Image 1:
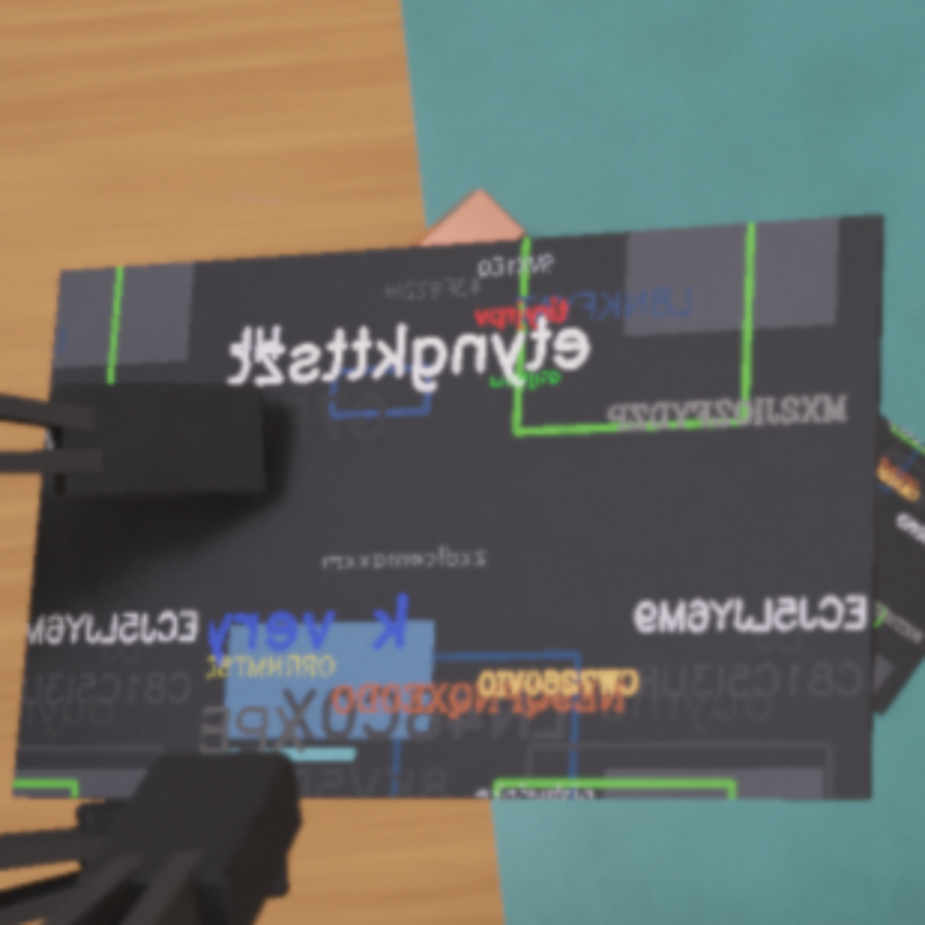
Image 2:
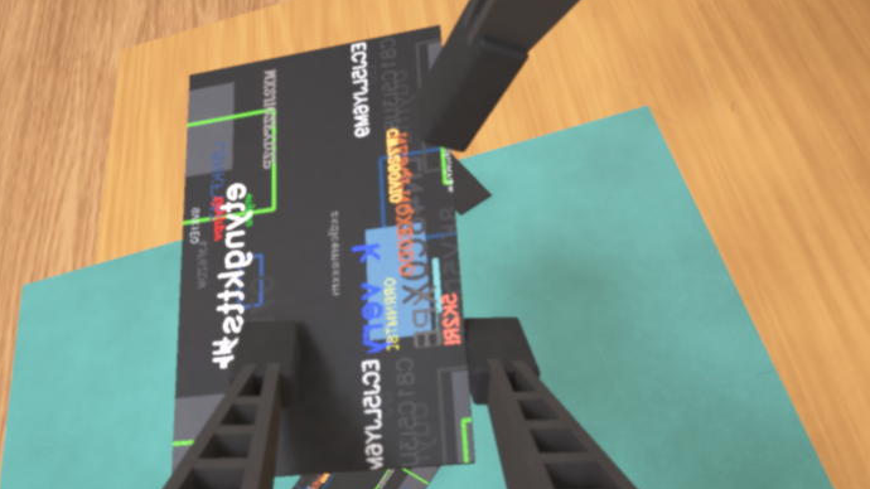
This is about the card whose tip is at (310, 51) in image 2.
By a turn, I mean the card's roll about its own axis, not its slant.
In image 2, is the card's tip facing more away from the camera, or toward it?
away
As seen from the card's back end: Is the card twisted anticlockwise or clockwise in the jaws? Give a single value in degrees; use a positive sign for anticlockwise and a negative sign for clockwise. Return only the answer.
15
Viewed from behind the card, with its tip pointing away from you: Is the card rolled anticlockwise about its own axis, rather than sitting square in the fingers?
yes
